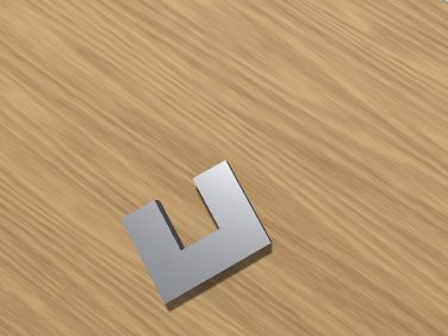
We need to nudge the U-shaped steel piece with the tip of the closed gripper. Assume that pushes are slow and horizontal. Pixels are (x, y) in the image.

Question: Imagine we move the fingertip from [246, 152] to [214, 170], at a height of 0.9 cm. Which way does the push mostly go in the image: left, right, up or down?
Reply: left

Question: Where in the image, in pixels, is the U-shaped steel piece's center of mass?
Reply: [200, 235]

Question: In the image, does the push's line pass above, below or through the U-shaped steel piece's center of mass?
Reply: Above it

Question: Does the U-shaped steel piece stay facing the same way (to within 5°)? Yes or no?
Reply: No
